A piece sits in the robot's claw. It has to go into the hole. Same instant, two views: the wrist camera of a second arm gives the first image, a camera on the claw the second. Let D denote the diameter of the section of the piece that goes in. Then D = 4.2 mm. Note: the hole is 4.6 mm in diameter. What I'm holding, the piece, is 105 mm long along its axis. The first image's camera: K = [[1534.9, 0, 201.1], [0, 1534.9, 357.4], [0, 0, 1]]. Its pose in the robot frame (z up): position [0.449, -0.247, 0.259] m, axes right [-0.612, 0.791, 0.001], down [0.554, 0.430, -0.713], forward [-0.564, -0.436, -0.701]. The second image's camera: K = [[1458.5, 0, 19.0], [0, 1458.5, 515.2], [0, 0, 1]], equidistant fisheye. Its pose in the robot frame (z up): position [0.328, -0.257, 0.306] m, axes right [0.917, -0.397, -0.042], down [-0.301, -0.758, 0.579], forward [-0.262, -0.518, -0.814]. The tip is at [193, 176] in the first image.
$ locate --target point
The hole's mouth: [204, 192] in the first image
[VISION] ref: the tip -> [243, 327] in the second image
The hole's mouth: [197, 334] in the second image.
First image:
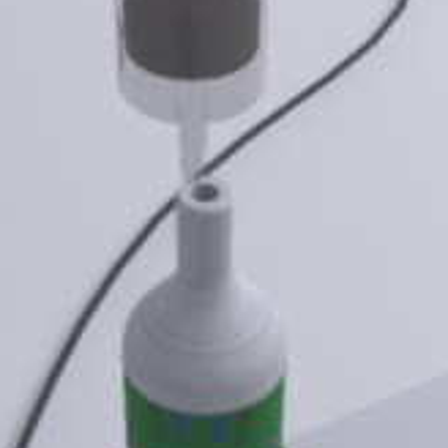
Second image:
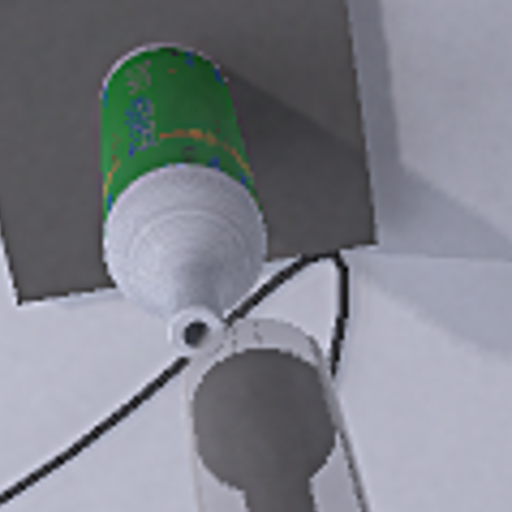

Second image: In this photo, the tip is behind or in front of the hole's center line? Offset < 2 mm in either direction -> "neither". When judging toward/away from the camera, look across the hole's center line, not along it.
in front

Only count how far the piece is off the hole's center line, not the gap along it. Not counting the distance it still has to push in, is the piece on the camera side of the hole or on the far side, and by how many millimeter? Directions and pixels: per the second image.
On the camera side, 5 mm.

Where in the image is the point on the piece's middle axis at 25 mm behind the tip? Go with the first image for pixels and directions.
[191, 26]

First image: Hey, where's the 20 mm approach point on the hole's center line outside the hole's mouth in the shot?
[205, 81]

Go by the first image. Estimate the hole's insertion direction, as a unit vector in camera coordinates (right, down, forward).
[0.00, 0.71, 0.70]

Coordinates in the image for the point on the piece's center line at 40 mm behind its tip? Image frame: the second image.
[276, 485]

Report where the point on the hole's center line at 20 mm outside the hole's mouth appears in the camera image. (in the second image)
[206, 403]

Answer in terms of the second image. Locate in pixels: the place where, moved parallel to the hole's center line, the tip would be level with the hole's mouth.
[238, 296]

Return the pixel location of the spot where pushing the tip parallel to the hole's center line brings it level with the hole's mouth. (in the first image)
[193, 228]

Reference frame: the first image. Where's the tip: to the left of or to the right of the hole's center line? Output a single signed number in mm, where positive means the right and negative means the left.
-2

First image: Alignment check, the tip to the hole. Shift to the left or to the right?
right
